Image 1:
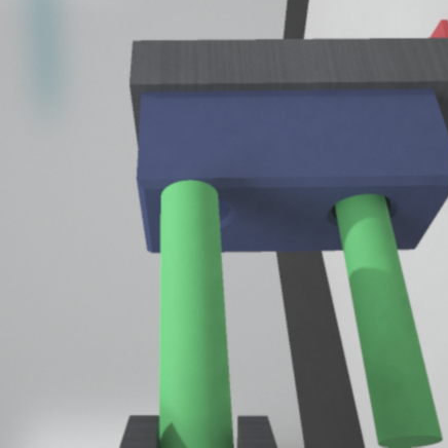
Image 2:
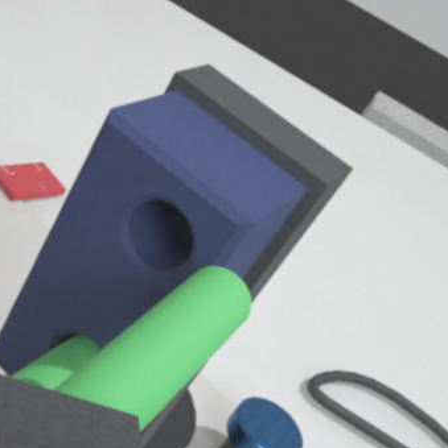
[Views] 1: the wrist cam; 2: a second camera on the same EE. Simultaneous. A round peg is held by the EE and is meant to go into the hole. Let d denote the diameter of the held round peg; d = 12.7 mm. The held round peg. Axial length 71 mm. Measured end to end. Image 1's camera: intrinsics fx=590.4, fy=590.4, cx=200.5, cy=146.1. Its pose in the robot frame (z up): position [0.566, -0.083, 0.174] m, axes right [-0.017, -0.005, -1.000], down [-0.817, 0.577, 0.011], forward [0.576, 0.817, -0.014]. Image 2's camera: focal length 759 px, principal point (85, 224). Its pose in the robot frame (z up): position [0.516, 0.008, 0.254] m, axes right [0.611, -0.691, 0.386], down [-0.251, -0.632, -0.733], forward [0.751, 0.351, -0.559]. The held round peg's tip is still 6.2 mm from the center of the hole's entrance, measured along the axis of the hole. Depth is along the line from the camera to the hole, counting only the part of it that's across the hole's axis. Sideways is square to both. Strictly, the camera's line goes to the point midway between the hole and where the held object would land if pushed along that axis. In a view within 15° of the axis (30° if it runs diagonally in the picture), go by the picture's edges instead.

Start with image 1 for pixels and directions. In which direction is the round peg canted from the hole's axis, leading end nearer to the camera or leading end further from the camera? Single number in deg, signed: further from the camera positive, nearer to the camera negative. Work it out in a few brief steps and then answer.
If it were straight, the round peg would be seen about 58° from end-on
It's seen about 55° from end-on
Its back end leans 58 - 55 = 3° nearer to the camera, so its leading end points further from the camera
=> 3

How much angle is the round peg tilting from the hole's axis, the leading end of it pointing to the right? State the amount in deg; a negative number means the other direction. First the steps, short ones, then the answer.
Leading end at (189, 197)
50 mm back along its center line: (196, 439)
If it were straight, that would be at (191, 443)
The difference has a component of 5.2 px to the right
At about 5.84 px/mm, that's 5.2 / 5.84 = 0.9 mm
Its back end leans asin(0.9 / 50) = 1° that way, so its leading end points to the left
=> -1

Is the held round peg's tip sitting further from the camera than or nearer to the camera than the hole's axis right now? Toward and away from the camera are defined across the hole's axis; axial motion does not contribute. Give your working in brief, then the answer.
Image 1: leading end at (189, 197), hole at (200, 214)
Image 2: leading end at (219, 298), hole at (156, 237)
Let g be the gap along the axis, d the offset away from image 1's camera, and s the offset to the right in image 1
s ≈ -2.7 mm
In image 1 it looks -3.9 mm out along the axis: 0.86 g + 0.51 d + 0.01 s = -3.9
In image 2 it looks 15.4 mm across the axis (down is positive): -0.9 d + 0.43 s = 15.4
Solving: g = 6.4 mm, d = -18.4 mm
=> Nearer
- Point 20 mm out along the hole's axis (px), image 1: (202, 288)
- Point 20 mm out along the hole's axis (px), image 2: (99, 268)
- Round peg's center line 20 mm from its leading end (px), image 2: (167, 345)
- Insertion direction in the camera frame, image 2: [0.59, -0.27, 0.76]
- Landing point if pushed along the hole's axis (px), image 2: (233, 287)
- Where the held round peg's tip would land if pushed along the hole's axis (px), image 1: (189, 174)

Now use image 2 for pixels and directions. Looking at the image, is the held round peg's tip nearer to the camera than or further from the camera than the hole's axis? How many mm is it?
Nearer, 8.8 mm

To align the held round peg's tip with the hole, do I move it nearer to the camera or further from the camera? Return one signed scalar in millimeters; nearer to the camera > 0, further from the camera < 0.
-8.8

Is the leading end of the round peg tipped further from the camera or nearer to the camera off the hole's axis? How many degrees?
0°
